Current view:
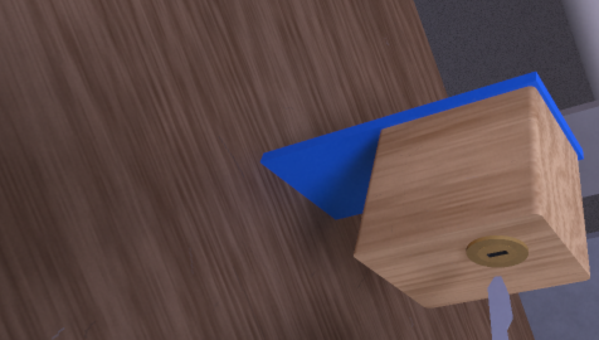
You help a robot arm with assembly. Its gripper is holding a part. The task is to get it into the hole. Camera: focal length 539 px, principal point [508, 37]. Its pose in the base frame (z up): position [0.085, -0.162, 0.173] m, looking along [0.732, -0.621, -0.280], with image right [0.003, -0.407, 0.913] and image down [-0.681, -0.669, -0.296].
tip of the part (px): [497, 278]
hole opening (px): [497, 253]
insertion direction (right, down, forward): [0.00, -0.68, 0.73]
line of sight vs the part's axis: 65 degrees
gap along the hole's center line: 10 mm
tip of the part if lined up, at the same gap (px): [496, 287]
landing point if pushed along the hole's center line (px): [498, 244]
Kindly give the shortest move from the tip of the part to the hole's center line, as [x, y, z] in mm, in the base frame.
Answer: [0.0, -5.6, -2.9]
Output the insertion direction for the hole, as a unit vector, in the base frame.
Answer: [1.00, 0.00, 0.00]
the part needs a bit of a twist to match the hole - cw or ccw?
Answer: ccw
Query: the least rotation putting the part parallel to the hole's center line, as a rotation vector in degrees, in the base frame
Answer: [0, -7, -1]
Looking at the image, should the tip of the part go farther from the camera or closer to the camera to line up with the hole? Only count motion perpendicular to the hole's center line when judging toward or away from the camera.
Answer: farther
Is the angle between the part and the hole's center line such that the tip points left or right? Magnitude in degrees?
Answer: left, 7 degrees
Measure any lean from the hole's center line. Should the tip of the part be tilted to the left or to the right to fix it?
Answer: The tip should be tilted to the right.
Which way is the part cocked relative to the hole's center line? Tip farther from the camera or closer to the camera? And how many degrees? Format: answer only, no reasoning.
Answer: farther, 3 degrees
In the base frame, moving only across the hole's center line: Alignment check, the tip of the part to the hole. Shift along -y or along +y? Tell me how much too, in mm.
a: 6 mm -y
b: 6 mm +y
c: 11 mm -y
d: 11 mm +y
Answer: a
